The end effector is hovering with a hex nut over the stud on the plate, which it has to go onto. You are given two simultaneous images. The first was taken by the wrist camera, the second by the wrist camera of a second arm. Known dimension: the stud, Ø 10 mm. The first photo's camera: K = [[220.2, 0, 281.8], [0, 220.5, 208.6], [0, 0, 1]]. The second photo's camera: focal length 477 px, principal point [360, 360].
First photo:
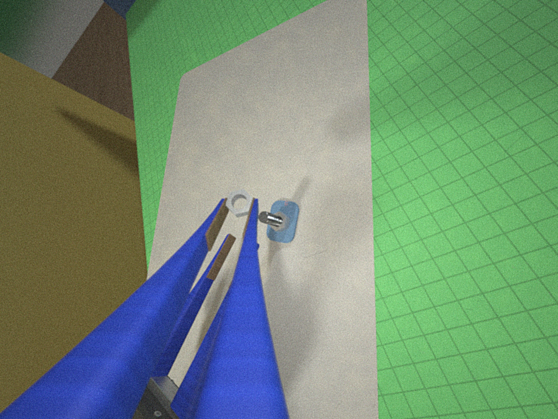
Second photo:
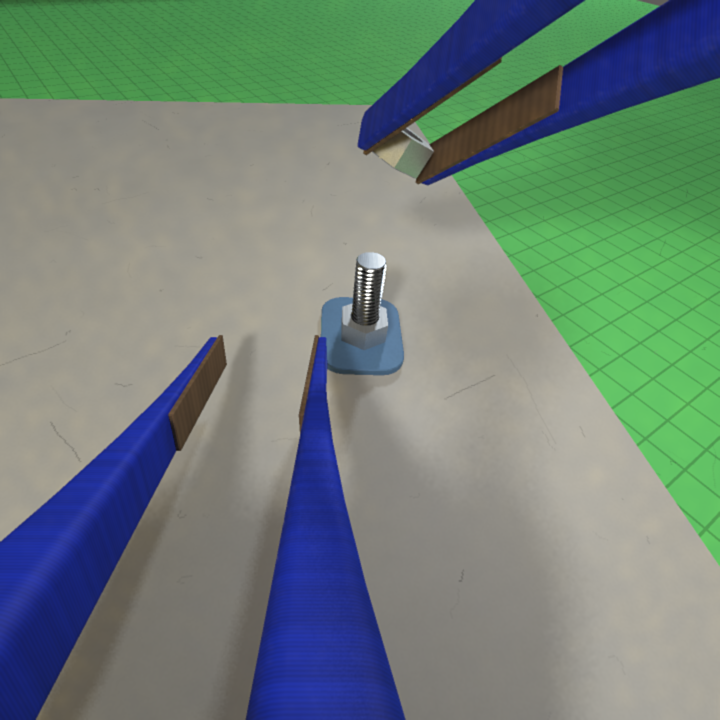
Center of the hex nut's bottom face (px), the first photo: [241, 205]
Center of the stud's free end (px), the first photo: [263, 216]
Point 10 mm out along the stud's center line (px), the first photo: [255, 214]
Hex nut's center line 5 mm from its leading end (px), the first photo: [240, 203]
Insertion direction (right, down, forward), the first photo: [0.48, 0.20, 0.86]
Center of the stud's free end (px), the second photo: [371, 260]
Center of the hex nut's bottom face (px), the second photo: [389, 159]
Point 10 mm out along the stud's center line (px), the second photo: [374, 232]
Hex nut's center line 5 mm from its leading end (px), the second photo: [399, 143]
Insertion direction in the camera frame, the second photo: [-0.08, 0.69, 0.72]
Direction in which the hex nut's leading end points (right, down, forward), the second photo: [-0.52, 0.70, 0.49]
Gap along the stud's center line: 31.6 mm
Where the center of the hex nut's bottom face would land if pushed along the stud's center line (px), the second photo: [377, 255]
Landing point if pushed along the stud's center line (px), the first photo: [266, 213]

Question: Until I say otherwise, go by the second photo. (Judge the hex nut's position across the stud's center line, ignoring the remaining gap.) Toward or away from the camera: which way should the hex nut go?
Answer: Toward the camera

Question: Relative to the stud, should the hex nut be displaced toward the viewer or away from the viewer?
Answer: Toward the viewer

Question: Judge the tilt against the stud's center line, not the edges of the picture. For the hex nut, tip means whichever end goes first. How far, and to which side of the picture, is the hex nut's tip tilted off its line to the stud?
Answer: 25.6° to the left

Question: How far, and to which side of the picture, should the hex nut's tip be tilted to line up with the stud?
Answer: 25.6° to the right

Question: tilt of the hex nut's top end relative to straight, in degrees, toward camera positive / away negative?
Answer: -13.3°

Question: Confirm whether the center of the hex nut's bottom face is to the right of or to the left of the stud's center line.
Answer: Right

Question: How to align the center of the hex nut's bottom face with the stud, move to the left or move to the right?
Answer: Left
